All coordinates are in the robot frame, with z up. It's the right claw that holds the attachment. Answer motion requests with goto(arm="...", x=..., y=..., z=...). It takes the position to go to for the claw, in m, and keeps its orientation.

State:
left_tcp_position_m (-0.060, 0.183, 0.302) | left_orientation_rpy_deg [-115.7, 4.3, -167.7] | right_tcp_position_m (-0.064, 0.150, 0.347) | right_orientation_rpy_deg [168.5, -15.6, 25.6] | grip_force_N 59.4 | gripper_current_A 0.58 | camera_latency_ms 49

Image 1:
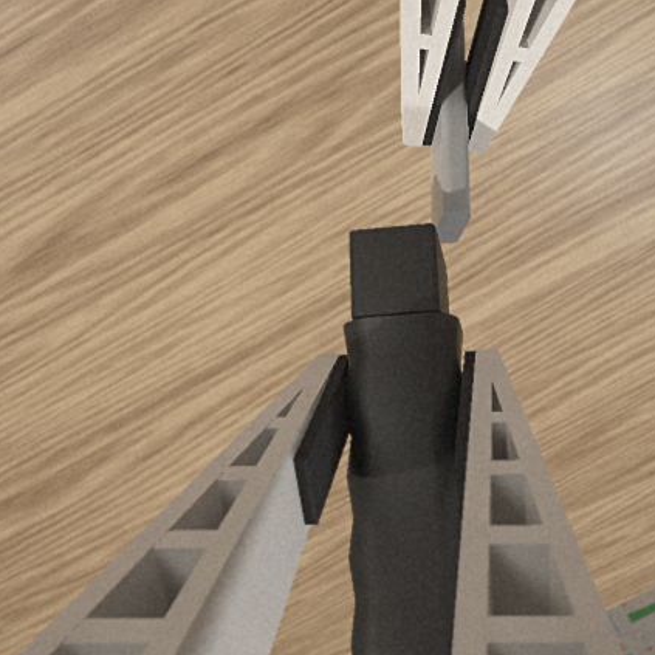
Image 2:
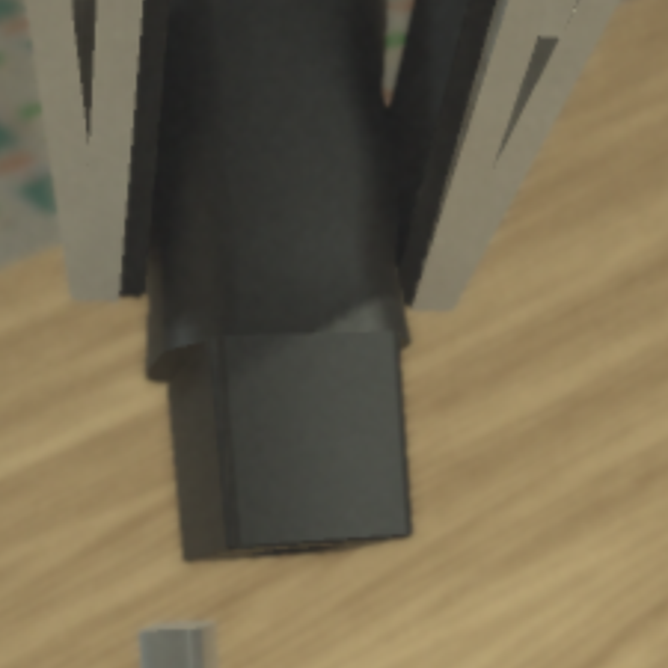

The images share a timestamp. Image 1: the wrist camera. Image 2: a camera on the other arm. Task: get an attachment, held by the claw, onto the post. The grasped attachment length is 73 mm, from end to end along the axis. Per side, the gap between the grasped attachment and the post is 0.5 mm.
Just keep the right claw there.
goto(arm="right", x=-0.064, y=0.150, z=0.347)
